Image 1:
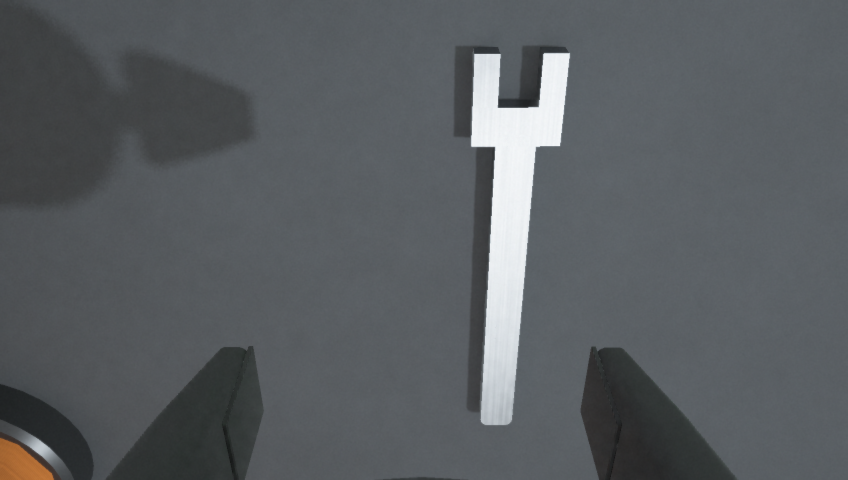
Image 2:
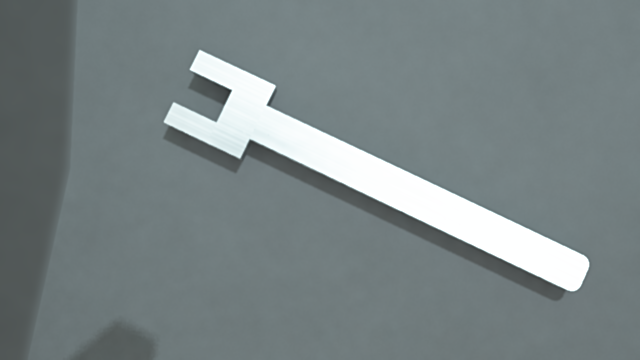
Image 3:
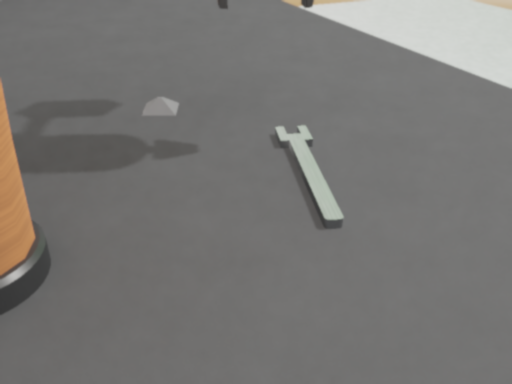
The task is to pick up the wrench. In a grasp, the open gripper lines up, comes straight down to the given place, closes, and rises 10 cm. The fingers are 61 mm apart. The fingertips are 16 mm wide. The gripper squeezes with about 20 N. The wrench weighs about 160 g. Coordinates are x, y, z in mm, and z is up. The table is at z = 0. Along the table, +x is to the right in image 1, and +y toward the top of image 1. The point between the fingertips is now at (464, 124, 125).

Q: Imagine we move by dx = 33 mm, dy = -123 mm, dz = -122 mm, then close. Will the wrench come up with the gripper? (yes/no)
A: yes

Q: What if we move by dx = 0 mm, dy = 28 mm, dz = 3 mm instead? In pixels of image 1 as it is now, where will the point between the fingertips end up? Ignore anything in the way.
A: (421, 264)
